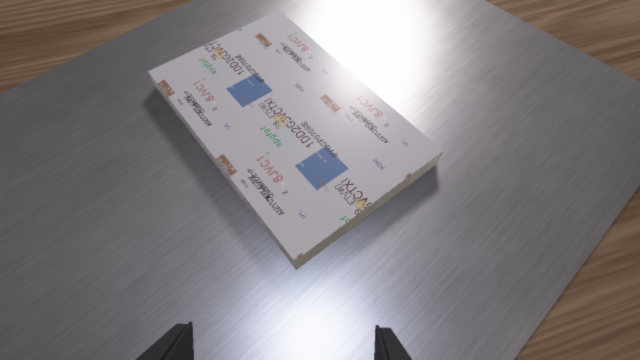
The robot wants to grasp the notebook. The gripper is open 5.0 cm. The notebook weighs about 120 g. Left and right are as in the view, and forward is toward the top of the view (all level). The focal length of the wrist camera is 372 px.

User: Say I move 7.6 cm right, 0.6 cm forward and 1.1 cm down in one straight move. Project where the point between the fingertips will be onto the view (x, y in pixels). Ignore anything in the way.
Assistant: (533, 332)

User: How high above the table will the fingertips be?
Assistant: 3.9 cm

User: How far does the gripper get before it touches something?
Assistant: All the way
